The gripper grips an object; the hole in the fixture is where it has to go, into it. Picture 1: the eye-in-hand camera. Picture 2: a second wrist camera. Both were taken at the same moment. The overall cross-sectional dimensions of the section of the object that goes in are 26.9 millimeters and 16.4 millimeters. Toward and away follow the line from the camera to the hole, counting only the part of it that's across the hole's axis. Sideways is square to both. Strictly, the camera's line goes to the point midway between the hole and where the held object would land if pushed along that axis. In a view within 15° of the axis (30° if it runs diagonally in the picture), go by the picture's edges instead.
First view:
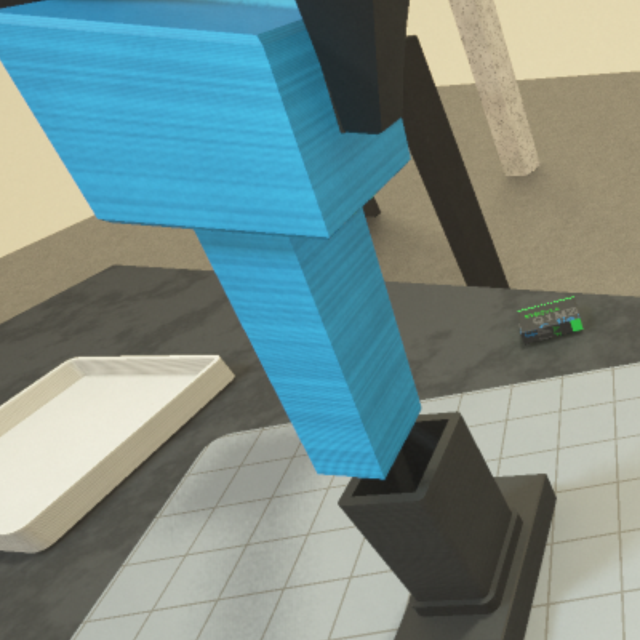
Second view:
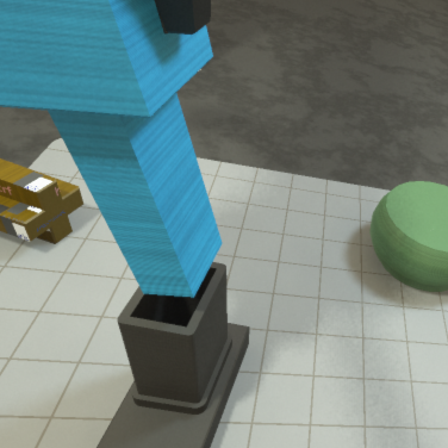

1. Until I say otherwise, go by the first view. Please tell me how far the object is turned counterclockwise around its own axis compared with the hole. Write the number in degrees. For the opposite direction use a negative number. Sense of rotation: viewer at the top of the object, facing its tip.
0

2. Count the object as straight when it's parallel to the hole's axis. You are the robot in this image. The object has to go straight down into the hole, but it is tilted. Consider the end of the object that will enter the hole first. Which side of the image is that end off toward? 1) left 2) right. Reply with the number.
1

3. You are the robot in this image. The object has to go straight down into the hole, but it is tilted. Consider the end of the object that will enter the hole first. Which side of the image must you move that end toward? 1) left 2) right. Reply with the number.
2

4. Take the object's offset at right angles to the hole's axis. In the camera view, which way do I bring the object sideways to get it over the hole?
To the right

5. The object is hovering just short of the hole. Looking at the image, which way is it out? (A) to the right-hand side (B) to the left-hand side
B

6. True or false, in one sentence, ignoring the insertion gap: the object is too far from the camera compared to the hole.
False, it is not too far from the camera.
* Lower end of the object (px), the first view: [373, 439]
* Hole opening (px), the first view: [402, 455]
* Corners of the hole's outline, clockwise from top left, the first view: [392, 423], [449, 418], [415, 492], [351, 496]
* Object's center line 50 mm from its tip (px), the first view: [304, 263]
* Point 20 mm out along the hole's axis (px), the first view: [367, 400]
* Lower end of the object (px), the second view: [185, 266]
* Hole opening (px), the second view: [176, 290]
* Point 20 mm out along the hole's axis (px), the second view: [171, 250]
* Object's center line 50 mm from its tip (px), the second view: [132, 135]
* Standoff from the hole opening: 9.8 mm
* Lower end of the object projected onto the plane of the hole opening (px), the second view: [187, 285]
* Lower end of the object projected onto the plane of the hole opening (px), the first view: [390, 464]
